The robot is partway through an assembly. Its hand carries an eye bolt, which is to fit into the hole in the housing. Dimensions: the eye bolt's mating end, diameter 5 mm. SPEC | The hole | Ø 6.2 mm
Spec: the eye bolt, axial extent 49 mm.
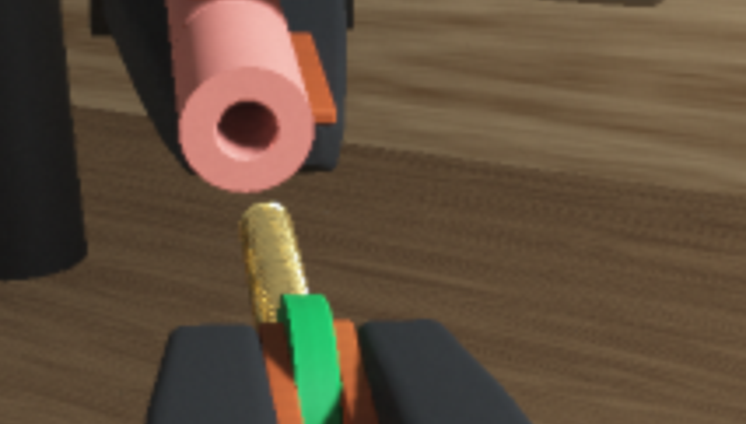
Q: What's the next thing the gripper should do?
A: It's lined up and straight, so push it straight in.
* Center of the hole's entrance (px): [246, 130]
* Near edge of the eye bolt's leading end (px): [260, 201]
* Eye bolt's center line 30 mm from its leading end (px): [296, 384]
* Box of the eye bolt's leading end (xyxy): [239, 201, 291, 249]
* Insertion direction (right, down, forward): [0.00, -0.39, 0.92]
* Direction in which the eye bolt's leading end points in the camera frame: [0.00, -0.39, 0.92]
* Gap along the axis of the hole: 25 mm
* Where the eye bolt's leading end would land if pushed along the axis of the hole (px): [246, 130]
